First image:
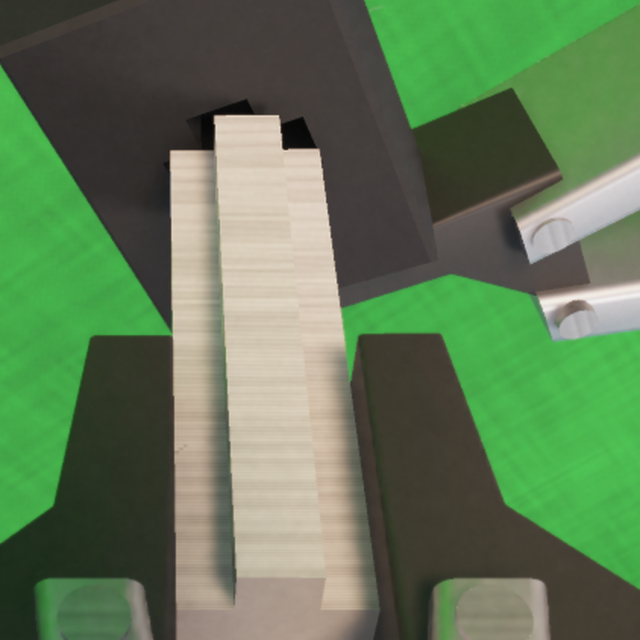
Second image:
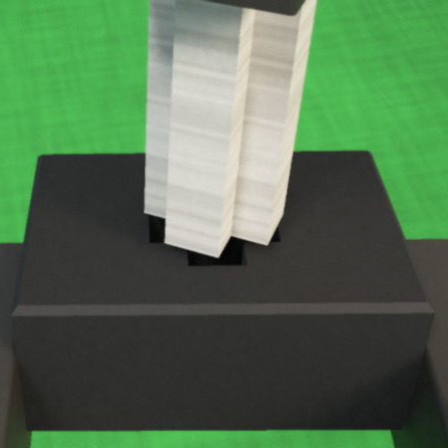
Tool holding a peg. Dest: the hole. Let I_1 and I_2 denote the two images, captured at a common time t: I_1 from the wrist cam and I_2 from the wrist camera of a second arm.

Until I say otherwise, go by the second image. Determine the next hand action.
Twist the peg 23° counterclockwise, as seen from its tail end. Then push it straight in.

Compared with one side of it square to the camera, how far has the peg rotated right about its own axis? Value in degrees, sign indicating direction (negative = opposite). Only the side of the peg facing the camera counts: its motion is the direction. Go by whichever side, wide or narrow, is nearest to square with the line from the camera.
-16

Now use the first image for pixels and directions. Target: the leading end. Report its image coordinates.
(243, 174)

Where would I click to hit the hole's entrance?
(243, 163)

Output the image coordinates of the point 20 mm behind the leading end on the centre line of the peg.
(253, 325)

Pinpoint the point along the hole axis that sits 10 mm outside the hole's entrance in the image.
(246, 235)

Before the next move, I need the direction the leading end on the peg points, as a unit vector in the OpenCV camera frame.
[0.02, -0.75, 0.66]

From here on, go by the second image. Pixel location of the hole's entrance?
(213, 225)

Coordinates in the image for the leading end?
(213, 213)

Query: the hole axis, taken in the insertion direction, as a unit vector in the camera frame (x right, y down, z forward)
[0.02, 0.76, 0.64]

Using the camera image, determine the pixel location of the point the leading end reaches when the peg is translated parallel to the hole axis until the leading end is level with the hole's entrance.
(212, 225)

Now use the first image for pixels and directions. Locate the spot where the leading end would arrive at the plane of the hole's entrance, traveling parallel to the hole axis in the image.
(243, 163)
